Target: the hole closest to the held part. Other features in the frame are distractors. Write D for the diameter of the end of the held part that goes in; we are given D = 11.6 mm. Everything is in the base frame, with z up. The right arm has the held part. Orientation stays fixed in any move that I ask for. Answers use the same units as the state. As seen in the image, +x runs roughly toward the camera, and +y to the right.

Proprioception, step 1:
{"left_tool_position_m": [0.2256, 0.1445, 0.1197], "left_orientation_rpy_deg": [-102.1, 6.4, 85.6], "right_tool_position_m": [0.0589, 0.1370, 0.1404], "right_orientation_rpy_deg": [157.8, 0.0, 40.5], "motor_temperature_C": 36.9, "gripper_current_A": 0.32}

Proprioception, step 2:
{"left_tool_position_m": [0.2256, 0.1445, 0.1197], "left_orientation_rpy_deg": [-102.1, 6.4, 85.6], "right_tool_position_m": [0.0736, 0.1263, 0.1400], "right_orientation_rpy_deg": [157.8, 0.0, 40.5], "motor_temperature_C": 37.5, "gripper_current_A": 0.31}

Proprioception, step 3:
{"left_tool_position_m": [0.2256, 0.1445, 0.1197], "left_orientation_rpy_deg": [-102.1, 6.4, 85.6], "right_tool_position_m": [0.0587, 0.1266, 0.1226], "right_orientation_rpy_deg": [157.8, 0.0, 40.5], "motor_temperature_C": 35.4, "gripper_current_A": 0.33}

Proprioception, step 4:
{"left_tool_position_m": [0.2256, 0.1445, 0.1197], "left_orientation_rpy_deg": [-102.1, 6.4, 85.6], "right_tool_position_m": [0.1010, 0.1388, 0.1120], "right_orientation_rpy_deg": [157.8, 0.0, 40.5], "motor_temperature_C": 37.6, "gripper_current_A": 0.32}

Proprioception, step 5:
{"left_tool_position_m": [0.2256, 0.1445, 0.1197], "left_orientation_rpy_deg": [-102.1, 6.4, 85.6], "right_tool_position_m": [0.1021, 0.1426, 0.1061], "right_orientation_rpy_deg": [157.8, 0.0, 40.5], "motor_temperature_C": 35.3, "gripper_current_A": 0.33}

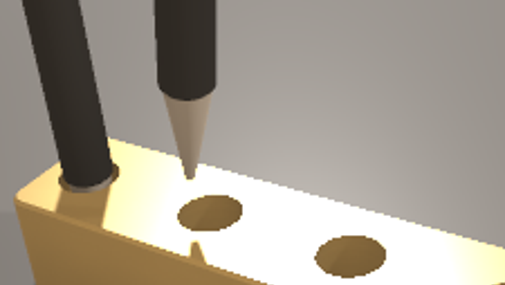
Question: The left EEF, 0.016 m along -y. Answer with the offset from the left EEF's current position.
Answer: [0.0000, -0.0160, 0.0000]

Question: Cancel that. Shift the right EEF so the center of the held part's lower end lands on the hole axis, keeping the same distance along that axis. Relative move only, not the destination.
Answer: [0.0002, 0.0035, 0.0000]

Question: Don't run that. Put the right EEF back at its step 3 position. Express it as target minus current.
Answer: [-0.0434, -0.0160, 0.0165]
